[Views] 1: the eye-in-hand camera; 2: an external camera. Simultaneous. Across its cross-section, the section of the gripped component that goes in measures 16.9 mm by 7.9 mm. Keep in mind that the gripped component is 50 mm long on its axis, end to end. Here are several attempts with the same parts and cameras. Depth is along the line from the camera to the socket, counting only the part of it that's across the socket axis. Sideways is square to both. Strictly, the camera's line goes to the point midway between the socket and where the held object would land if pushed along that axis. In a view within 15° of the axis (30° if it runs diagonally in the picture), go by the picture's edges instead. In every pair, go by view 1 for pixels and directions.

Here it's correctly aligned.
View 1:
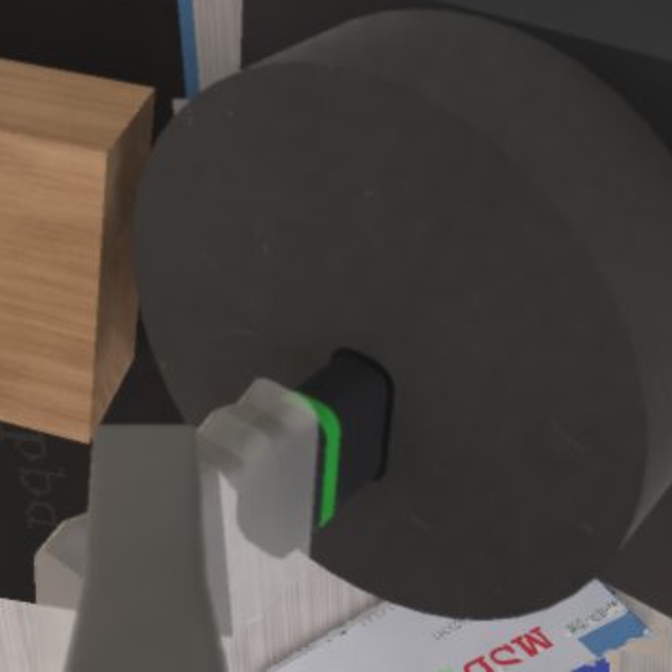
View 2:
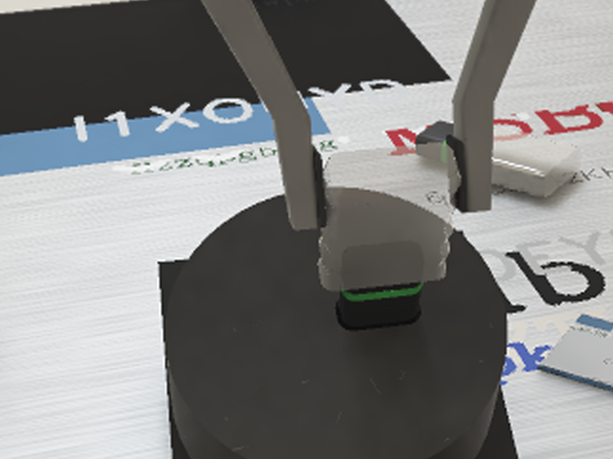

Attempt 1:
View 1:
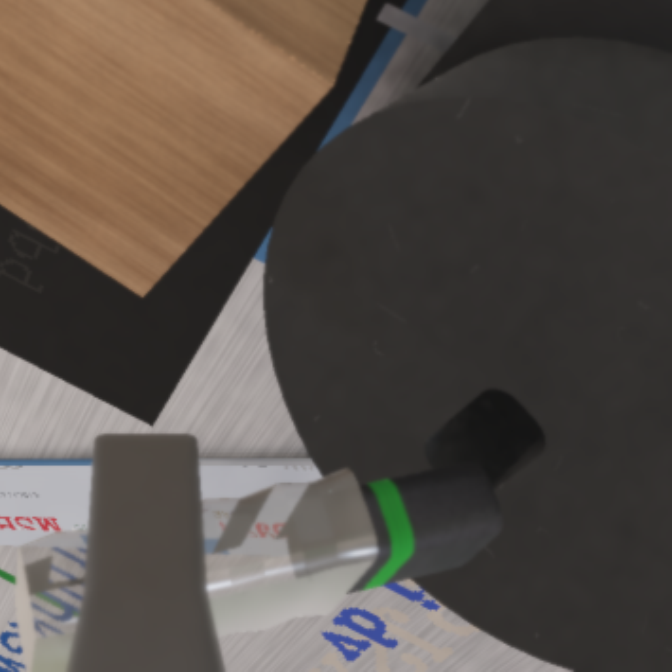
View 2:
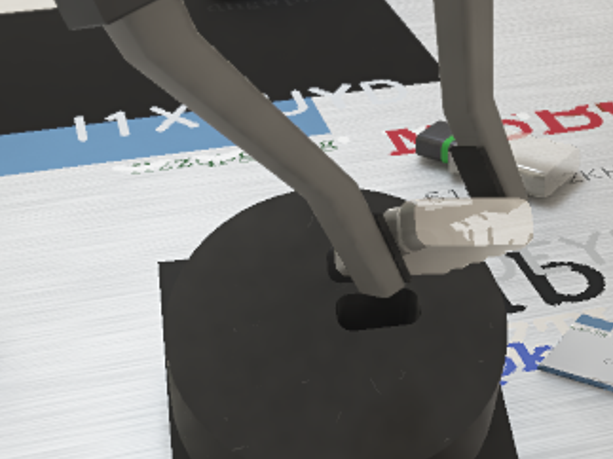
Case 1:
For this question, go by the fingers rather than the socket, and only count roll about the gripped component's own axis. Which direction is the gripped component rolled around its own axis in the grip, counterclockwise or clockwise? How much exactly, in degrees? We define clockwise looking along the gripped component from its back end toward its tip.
clockwise, 30°
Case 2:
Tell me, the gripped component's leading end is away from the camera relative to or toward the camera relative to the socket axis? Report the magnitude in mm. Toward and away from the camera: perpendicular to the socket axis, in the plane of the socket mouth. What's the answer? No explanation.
toward, 3.1 mm
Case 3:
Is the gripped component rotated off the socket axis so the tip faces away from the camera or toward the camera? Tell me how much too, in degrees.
toward, 17°

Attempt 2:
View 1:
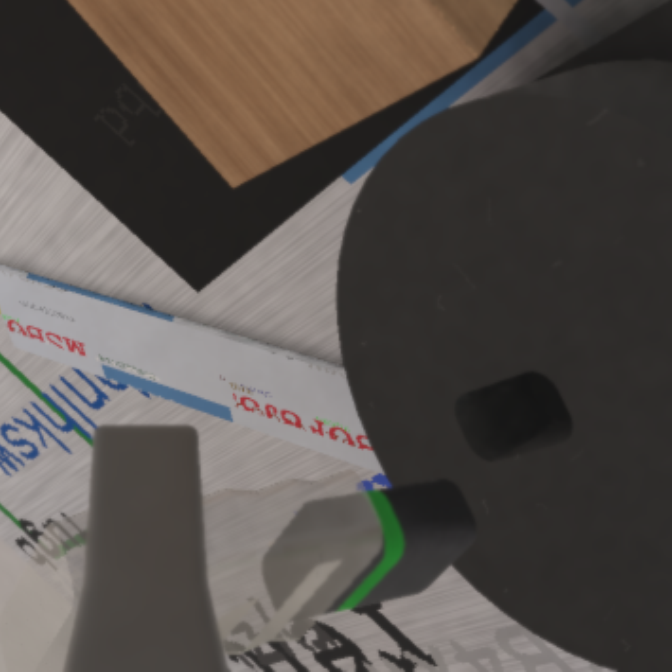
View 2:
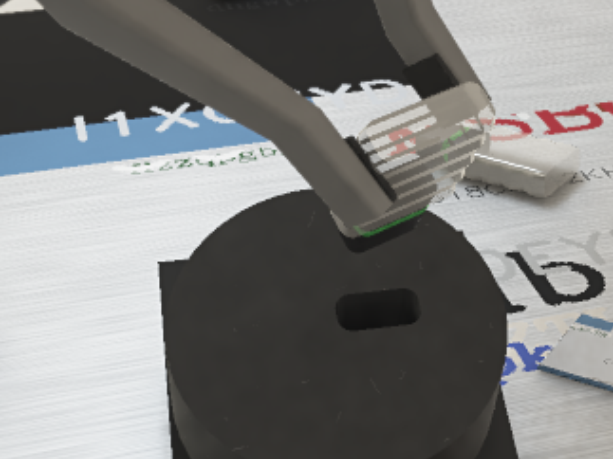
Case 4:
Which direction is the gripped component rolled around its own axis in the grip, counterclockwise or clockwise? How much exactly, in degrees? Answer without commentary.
clockwise, 23°
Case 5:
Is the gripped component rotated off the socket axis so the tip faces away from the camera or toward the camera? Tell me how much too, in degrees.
toward, 3°

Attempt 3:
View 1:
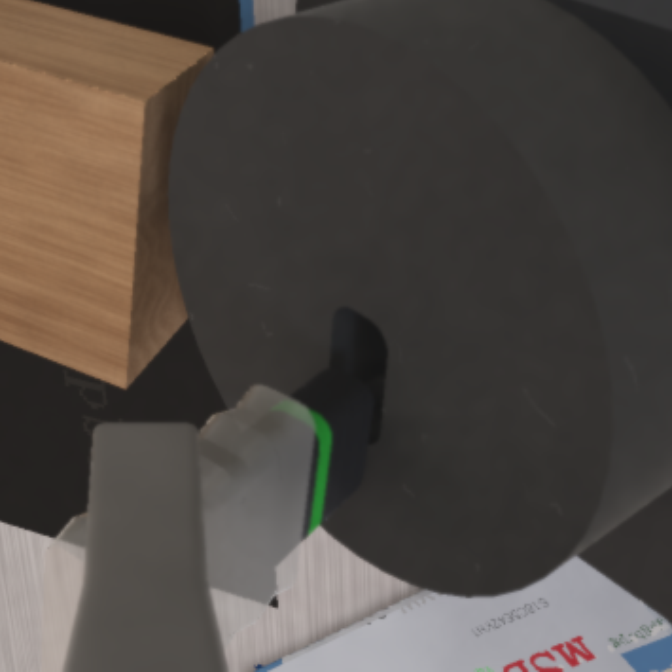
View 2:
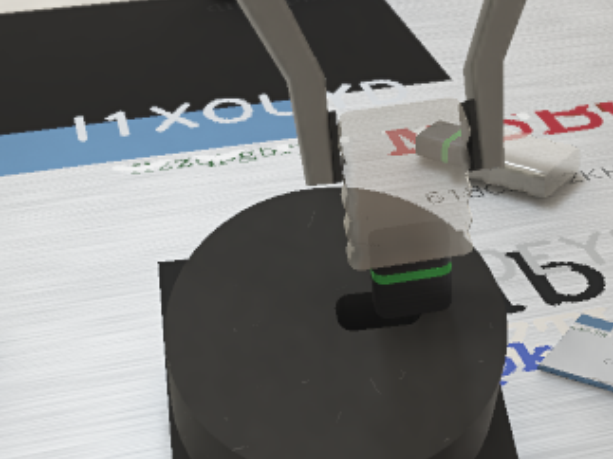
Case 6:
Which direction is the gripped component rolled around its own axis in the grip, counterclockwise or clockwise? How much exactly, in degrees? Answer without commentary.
clockwise, 1°
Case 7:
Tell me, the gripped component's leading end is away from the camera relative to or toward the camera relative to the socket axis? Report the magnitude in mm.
away, 5.8 mm
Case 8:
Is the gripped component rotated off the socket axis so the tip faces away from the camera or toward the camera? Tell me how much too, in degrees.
away, 12°

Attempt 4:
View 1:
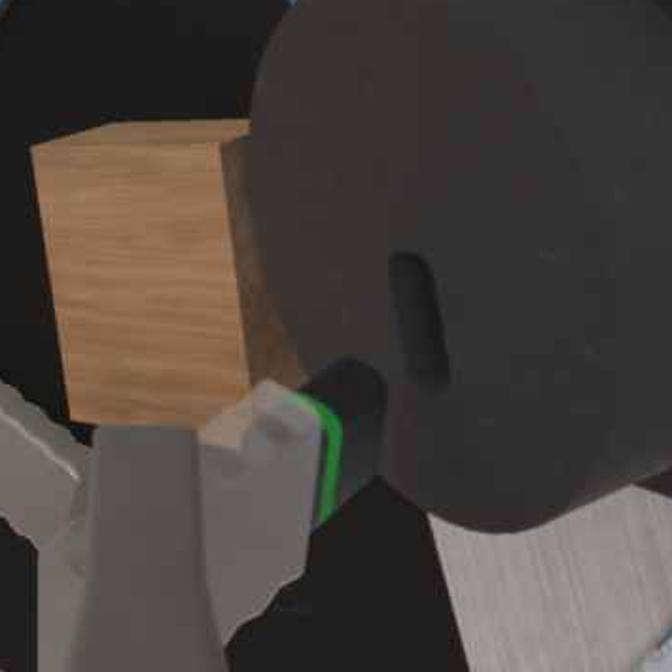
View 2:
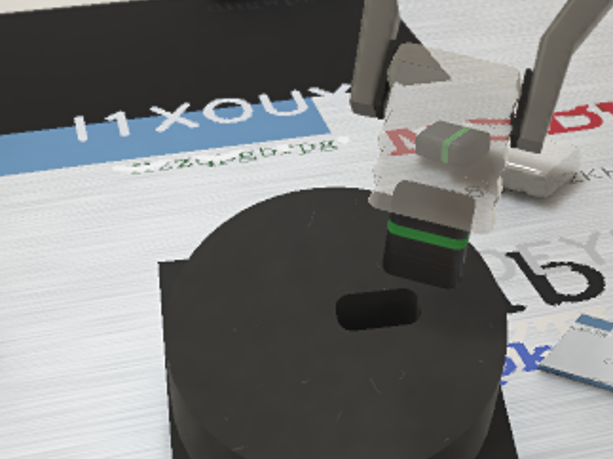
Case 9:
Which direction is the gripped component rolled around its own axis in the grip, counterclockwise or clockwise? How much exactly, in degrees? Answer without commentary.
clockwise, 3°
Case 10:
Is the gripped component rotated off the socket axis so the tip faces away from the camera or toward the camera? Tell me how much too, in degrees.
away, 15°
